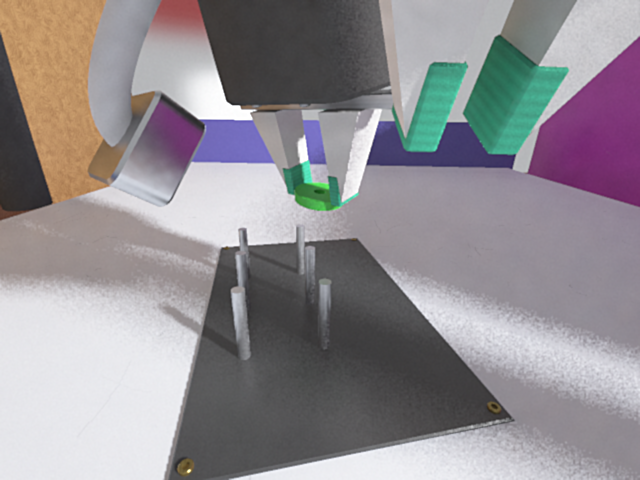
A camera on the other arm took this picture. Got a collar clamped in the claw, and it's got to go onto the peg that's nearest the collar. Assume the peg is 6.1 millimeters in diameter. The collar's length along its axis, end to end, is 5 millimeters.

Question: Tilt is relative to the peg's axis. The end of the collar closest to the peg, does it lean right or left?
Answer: It leans left.
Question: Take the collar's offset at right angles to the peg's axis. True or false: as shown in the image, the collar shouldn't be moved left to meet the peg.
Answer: False
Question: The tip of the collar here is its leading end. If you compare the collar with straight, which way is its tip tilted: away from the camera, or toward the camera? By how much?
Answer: Away from the camera, 10 degrees
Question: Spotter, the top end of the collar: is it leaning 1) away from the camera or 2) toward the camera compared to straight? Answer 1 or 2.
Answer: 2
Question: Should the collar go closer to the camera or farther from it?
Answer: Closer
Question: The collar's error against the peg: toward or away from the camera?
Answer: Away
